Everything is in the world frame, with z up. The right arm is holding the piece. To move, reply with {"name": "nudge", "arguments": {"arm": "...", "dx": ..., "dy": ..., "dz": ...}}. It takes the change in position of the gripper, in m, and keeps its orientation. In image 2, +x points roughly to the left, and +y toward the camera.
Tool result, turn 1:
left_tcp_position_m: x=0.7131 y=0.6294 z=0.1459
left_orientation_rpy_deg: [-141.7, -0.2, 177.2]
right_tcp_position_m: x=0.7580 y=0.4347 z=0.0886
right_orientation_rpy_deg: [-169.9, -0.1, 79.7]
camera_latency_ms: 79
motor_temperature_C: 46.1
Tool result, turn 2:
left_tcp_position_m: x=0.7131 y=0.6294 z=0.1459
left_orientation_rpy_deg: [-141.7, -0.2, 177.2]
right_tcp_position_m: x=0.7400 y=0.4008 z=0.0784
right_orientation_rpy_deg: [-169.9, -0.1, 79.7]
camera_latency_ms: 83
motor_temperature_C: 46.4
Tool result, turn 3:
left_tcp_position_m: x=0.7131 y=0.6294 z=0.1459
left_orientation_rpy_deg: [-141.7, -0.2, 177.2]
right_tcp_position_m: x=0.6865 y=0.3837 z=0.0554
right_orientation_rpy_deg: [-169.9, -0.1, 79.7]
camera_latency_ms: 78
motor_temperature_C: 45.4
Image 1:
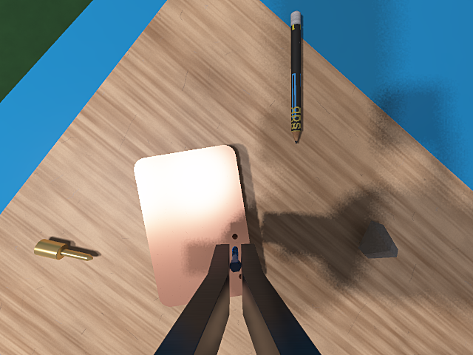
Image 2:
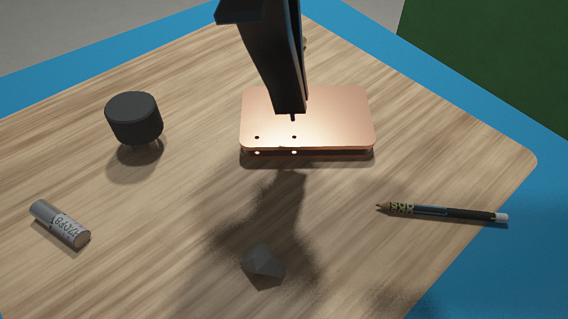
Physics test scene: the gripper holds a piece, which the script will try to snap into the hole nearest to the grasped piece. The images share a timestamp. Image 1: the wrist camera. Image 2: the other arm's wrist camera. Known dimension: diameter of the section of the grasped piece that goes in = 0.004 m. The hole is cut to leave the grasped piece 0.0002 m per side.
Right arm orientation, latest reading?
[-169.9, -0.1, 79.7]
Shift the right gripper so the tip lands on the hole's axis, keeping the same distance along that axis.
{"name": "nudge", "arguments": {"arm": "right", "dx": -0.0015, "dy": 0.0003, "dz": 0.0000}}
